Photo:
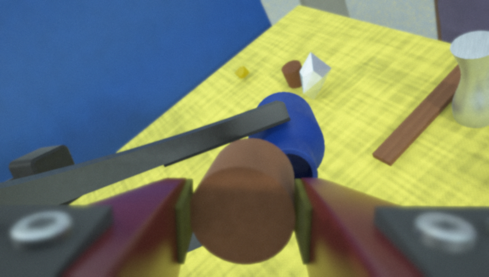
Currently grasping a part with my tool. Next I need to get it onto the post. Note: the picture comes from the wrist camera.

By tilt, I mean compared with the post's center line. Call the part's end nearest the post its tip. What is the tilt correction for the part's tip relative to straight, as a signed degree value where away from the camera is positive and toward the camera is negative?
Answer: -2°
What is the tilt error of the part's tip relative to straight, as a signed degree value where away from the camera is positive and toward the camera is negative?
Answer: +2°
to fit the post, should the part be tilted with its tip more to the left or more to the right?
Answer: left
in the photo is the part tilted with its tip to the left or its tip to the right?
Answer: right
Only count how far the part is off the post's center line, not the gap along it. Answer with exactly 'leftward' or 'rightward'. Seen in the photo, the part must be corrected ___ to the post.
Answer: rightward
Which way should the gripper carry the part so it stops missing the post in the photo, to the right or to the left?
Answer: It should carry it to the right.
